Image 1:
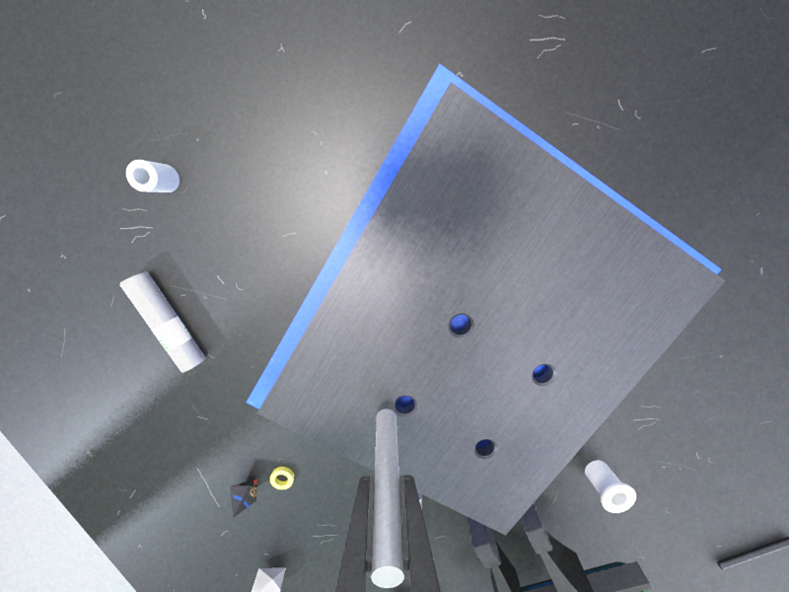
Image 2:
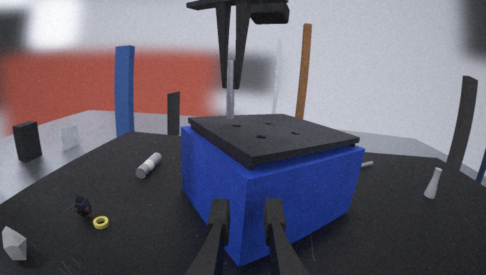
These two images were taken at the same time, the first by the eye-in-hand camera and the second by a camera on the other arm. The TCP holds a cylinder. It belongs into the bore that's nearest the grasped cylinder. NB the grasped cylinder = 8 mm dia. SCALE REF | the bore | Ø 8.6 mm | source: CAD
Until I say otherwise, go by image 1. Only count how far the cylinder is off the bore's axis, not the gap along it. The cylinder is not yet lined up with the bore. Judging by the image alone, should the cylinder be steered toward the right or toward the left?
Toward the right

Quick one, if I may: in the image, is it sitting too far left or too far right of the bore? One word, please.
left

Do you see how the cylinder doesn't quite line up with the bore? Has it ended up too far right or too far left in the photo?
It's ended up too far left.

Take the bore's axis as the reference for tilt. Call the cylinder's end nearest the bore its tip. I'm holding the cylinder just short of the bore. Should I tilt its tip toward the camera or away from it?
Away from the camera.

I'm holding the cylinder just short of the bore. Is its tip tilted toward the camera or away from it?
Toward the camera.

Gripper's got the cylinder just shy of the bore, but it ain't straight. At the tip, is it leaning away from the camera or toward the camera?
Toward
